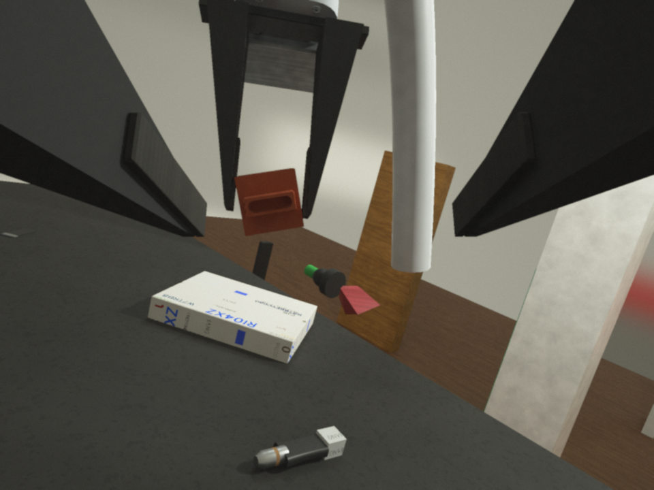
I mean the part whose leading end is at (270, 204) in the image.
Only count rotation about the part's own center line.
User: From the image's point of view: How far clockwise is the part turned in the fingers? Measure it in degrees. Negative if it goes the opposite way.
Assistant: -15.3

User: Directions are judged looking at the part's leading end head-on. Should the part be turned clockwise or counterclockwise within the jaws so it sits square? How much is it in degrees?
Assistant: 15.3° clockwise

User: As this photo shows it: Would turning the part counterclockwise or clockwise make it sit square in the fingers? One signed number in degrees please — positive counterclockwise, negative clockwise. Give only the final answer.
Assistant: -15.3
